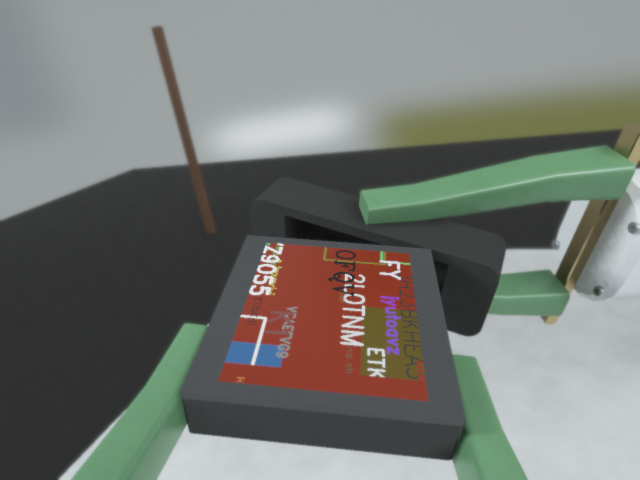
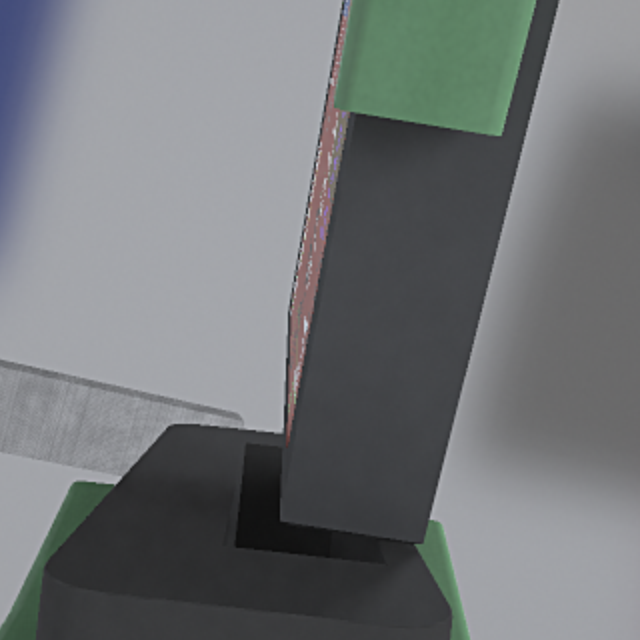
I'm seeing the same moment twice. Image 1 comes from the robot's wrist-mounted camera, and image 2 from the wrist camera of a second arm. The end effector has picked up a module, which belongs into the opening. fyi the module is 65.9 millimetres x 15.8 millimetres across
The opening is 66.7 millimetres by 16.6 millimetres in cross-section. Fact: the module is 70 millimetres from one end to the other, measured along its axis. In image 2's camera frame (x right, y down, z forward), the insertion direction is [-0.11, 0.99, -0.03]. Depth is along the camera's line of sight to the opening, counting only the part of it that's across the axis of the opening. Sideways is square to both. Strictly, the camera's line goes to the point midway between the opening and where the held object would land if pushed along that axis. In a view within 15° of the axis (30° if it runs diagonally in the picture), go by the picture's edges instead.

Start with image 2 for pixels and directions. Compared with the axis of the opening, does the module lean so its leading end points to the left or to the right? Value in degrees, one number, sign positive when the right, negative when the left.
-5

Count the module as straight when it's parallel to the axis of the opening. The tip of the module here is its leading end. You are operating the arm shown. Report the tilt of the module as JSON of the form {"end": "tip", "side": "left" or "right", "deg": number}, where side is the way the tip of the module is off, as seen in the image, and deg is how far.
{"end": "tip", "side": "left", "deg": 5}

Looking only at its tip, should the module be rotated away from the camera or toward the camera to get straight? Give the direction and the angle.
Toward the camera, 20°

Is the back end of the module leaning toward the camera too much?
Yes

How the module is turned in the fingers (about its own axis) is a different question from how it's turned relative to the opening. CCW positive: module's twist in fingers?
+2°

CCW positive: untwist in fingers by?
-2°

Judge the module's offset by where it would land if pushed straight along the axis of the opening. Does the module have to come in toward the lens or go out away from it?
in

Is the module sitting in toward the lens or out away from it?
out

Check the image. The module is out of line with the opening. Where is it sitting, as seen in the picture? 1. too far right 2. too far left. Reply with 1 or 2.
1

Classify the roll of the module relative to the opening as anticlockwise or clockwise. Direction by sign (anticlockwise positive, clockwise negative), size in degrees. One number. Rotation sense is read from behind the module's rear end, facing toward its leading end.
1

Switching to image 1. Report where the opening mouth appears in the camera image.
(359, 255)

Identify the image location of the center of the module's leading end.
(336, 258)

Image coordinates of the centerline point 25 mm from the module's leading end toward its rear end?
(332, 303)

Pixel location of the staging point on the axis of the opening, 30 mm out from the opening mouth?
(327, 303)

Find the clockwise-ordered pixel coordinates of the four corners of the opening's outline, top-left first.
(284, 215), (448, 264), (439, 298), (285, 247)

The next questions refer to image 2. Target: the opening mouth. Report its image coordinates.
(297, 487)

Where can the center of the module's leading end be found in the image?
(338, 404)

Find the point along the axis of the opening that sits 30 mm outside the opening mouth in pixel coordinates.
(319, 271)

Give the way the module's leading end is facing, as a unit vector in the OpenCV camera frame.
[-0.15, 0.94, 0.32]

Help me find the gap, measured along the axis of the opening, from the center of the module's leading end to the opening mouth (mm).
11.4

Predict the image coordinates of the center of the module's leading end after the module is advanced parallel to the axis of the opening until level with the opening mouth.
(329, 483)

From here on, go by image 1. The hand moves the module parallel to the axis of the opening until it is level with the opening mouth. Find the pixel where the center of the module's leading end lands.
(348, 241)

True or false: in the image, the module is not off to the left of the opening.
False

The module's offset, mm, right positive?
-6.4 mm

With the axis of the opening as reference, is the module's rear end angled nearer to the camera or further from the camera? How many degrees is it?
11° nearer

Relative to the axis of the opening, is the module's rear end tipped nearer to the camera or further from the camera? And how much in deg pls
11° nearer
